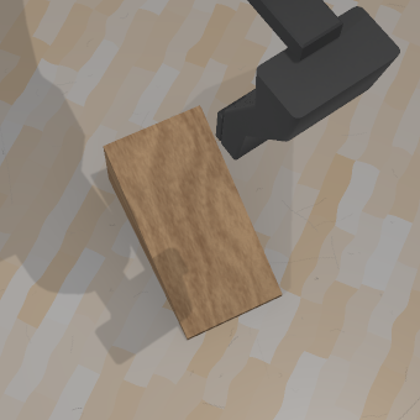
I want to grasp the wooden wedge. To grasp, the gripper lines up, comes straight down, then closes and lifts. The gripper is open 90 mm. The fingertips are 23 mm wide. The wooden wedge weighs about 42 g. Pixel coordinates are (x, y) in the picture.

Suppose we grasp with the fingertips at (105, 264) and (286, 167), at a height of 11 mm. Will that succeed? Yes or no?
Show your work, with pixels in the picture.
Way in: clear.
The fingers overlap it by 15 mm from their tips.
Width at the pads: 44 mm
Once gripped, the pads press on it head-on.
Weight: about 42 g
Center of mass: (181, 204), 7 mm horizontally from the middle of where it's gripped
The pads can hold that.
Answer: Yes
